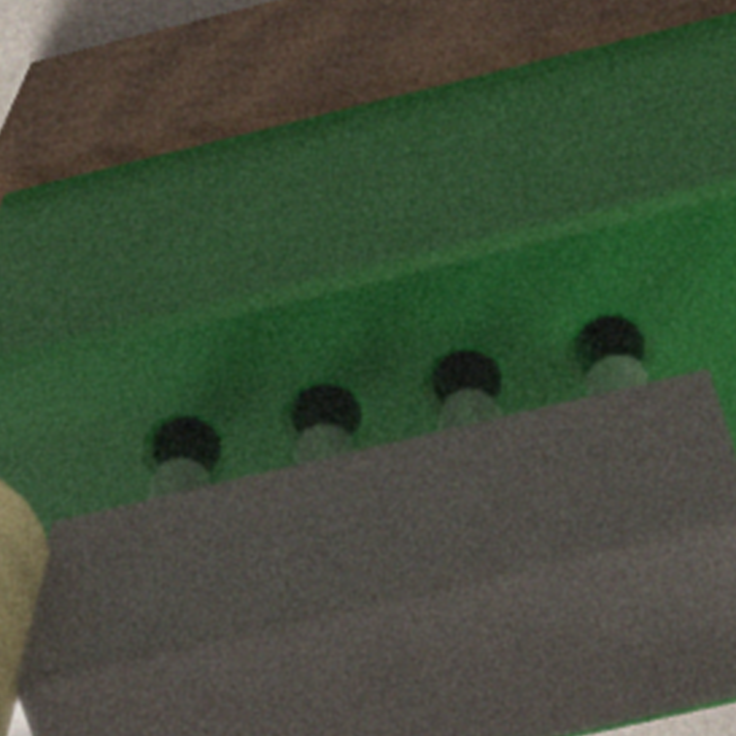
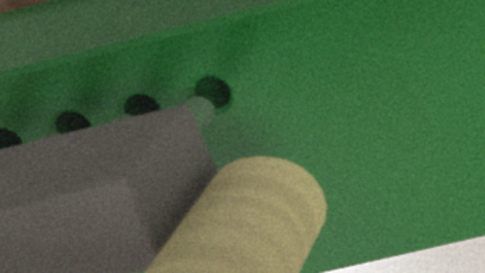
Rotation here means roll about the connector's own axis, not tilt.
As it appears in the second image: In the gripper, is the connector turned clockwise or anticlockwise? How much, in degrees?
15.4 degrees anticlockwise

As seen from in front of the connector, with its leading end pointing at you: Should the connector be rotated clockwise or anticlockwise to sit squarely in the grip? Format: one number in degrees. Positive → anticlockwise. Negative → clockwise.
15.4
